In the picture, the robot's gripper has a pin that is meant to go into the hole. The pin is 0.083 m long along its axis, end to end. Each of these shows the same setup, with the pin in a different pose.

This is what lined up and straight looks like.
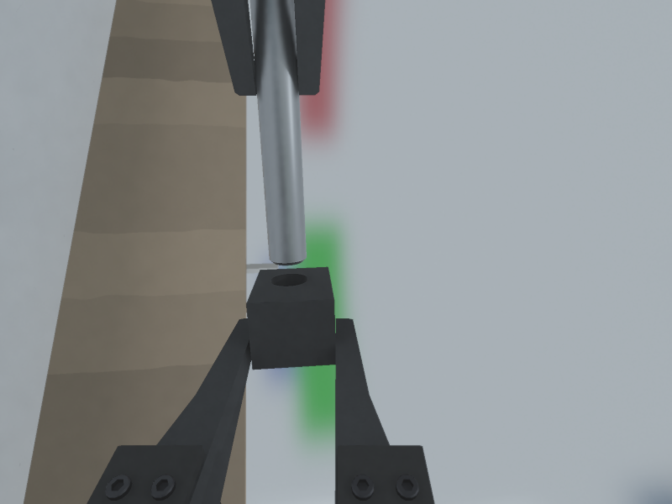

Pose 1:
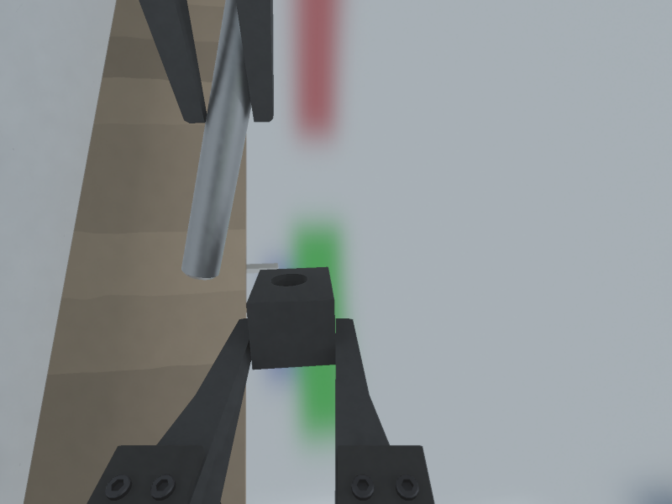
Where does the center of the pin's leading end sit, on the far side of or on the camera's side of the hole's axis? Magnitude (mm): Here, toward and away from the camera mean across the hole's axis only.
far side, 10 mm
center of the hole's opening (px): (289, 279)
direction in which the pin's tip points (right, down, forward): [-0.26, 0.93, 0.25]

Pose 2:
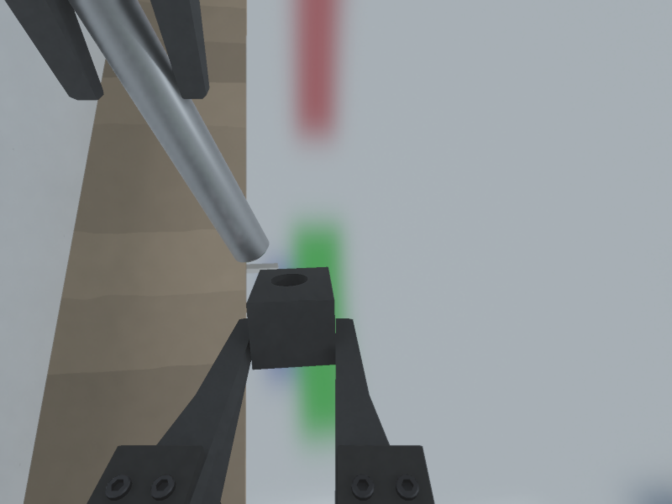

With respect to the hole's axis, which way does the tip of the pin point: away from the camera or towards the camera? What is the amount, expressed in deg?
away, 20°
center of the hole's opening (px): (289, 279)
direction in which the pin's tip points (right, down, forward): [0.30, 0.73, 0.61]

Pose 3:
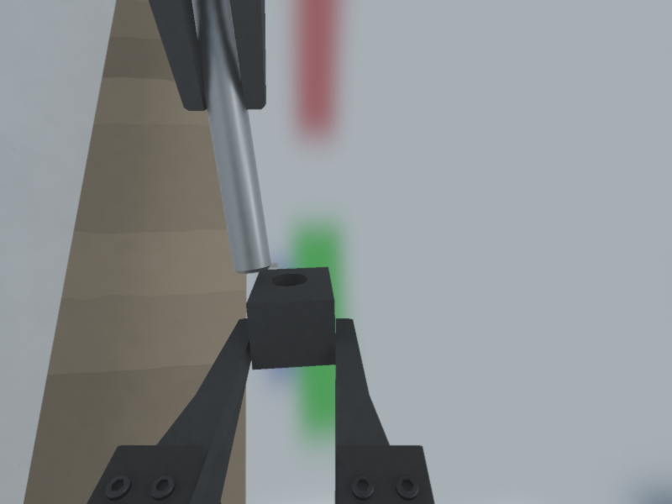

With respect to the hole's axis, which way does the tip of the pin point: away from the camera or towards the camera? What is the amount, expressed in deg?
towards, 9°
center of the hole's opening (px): (289, 279)
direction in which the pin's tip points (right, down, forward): [0.12, 0.98, 0.14]
